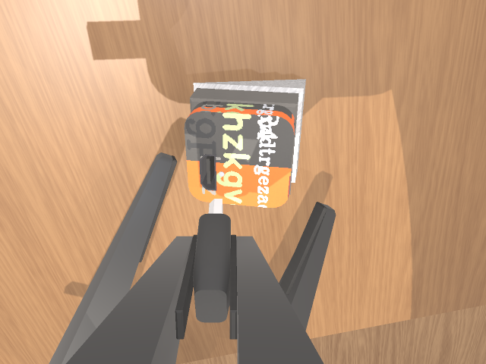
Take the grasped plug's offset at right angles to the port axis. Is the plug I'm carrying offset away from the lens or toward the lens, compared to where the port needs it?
It's offset away from the lens.

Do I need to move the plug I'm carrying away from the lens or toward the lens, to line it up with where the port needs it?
I need to move it toward the lens.

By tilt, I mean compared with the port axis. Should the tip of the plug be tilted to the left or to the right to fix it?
The tip should be tilted to the right.

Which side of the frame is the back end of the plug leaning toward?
Right

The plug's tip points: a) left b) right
a

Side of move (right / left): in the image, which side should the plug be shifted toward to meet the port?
Left

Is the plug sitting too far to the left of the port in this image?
No

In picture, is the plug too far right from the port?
Yes
